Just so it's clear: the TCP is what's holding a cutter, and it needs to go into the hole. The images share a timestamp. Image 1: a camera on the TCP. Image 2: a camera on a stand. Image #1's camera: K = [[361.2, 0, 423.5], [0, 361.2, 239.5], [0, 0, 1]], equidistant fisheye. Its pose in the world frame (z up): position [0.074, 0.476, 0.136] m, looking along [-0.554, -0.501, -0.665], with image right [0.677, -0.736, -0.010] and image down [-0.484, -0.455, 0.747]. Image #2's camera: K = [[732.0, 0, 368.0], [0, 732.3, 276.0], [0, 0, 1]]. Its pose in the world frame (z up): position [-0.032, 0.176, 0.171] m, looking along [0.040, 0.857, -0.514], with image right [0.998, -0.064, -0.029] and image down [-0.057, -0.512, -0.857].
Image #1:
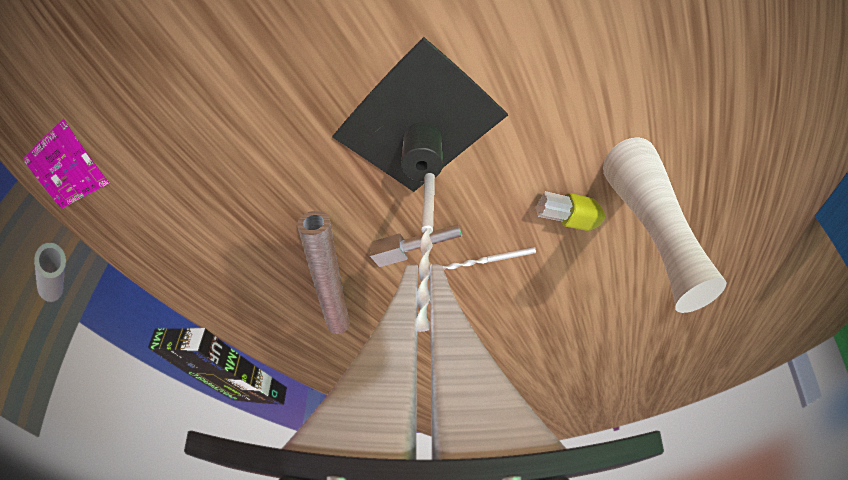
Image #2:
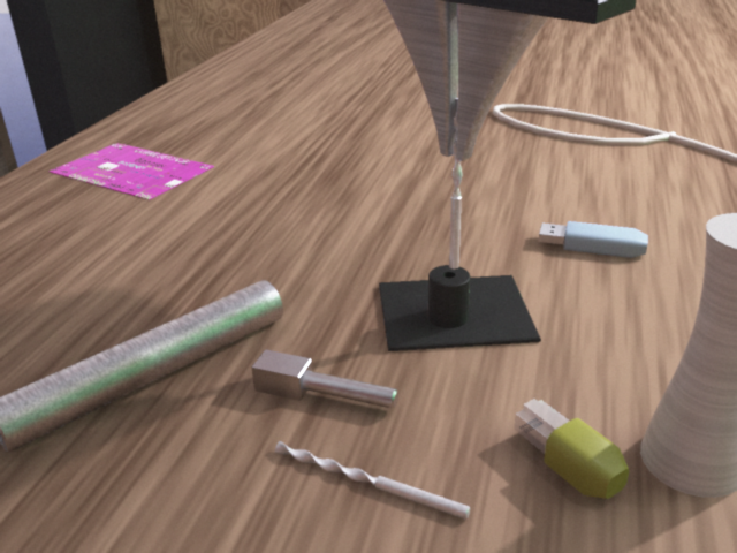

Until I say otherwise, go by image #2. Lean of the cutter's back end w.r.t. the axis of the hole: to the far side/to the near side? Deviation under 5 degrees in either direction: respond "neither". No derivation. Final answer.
neither

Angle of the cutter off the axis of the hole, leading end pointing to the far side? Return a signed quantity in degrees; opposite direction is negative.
-3

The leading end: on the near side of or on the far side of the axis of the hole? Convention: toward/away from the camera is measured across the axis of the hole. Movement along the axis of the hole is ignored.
near side

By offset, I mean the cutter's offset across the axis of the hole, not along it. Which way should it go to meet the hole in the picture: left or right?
Left

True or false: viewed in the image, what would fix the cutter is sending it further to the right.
False
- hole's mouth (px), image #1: (421, 165)
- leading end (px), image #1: (429, 176)
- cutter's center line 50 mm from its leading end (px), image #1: (424, 282)
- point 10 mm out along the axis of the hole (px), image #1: (421, 181)
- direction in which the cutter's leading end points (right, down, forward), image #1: [0.04, -0.72, 0.69]
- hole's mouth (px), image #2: (449, 274)
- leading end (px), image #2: (454, 267)
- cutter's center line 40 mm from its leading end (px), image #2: (457, 168)
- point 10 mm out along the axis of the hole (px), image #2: (450, 252)
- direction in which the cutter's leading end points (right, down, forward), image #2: [0.03, 0.88, 0.47]
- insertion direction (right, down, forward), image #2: [0.03, 0.86, 0.51]
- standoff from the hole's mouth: 5.1 mm
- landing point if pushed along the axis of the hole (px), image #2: (453, 278)
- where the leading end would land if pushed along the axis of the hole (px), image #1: (429, 168)
